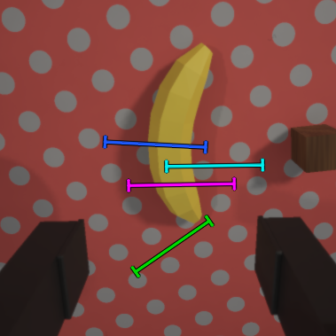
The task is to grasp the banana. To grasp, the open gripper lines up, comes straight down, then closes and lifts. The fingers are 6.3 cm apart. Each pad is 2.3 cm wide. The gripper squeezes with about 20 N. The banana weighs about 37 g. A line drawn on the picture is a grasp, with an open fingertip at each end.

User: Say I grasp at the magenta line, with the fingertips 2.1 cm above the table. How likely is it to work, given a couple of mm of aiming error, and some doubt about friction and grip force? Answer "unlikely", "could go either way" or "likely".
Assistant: unlikely
